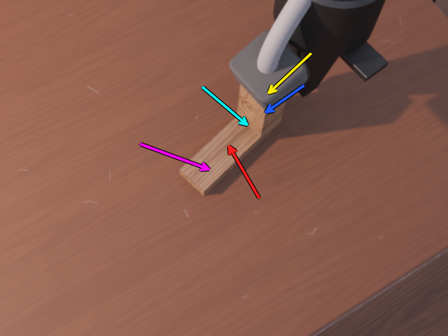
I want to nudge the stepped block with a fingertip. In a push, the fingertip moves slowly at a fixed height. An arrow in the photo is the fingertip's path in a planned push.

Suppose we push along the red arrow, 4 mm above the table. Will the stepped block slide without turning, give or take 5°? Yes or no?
No
